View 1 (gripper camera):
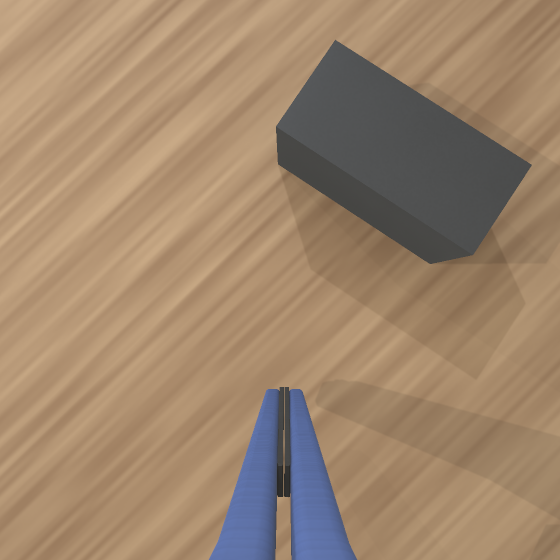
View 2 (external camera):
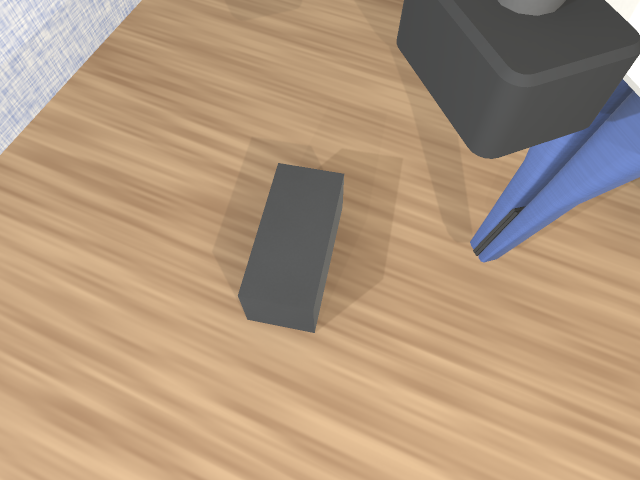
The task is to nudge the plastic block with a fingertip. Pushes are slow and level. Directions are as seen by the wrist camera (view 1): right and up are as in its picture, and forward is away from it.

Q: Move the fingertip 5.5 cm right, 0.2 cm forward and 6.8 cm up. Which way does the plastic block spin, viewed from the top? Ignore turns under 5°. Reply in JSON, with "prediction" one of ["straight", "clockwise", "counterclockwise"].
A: {"prediction": "counterclockwise"}

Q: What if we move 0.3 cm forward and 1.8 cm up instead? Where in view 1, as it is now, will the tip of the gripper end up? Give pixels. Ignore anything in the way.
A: (284, 340)

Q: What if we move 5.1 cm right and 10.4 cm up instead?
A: (443, 71)

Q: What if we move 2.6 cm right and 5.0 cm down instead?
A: (366, 555)

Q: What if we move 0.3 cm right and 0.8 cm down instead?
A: (293, 426)

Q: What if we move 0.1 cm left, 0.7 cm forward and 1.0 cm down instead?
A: (279, 420)
